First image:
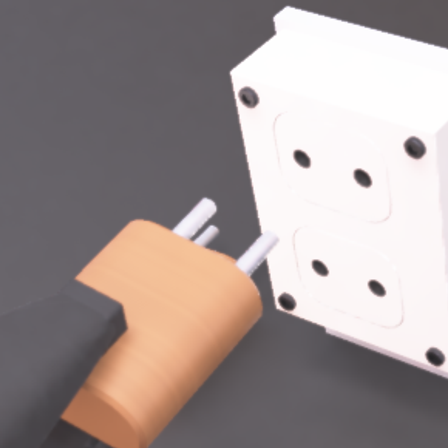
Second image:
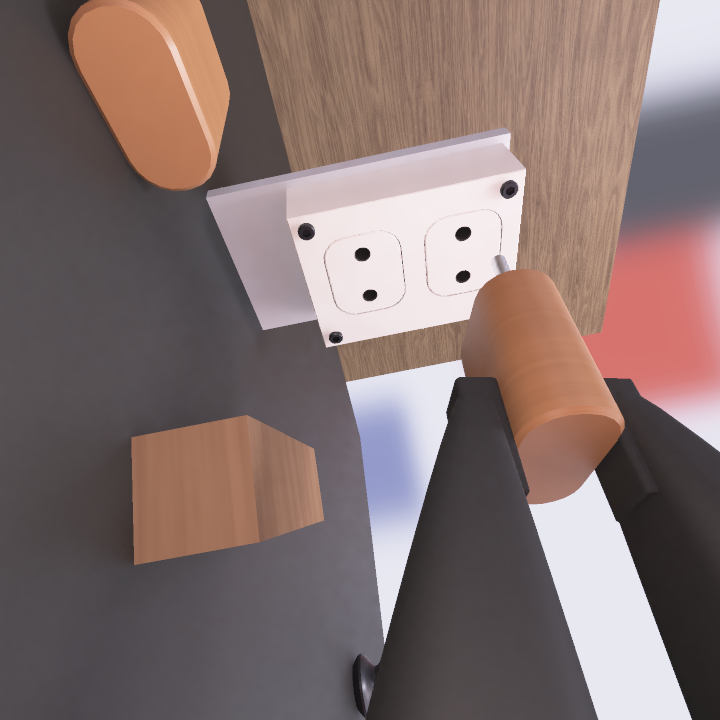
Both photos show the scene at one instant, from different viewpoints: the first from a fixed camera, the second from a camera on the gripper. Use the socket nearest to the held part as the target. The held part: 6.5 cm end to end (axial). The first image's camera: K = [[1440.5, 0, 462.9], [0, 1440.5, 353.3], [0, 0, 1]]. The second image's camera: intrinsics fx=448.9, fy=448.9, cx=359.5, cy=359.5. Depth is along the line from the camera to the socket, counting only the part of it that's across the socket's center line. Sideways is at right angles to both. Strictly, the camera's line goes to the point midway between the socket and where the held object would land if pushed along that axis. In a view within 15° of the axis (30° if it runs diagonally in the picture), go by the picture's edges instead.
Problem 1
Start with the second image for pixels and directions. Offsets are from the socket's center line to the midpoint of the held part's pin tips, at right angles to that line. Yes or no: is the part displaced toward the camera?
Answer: Yes
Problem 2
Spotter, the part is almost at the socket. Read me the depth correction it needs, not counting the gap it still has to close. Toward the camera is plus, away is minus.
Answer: -6.4 mm
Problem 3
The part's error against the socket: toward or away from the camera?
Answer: Toward
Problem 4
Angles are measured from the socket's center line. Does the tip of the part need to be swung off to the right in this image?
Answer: No.
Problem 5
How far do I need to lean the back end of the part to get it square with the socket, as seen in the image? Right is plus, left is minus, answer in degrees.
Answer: 5.3°
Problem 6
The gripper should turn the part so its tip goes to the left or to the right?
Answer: So the tip goes to the left.
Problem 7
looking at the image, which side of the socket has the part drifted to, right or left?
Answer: right
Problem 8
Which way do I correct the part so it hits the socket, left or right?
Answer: left
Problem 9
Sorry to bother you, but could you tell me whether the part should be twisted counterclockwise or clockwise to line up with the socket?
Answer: Counterclockwise
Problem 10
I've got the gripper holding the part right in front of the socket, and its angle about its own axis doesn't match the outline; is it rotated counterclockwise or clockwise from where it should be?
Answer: It's rotated 10.9° clockwise from where it should be.
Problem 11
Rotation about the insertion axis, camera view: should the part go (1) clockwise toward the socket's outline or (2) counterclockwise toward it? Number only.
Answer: 2
